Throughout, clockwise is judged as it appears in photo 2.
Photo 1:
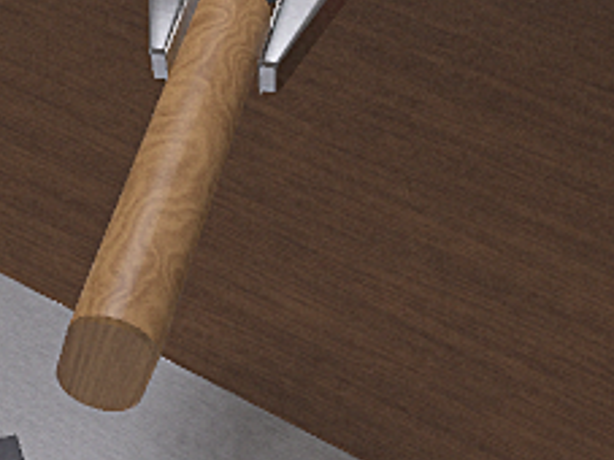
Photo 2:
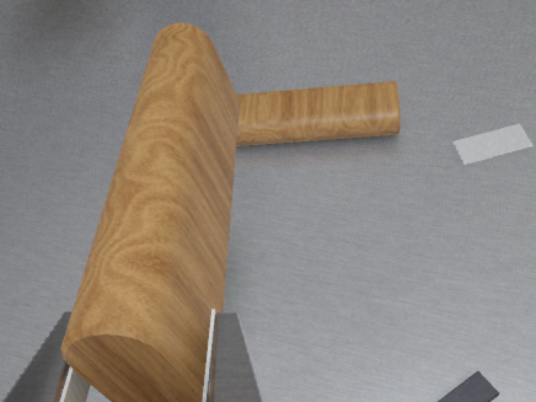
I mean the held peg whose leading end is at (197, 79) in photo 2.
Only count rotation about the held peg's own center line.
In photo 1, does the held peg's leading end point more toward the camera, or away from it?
Toward

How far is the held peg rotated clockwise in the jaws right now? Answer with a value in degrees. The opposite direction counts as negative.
-20
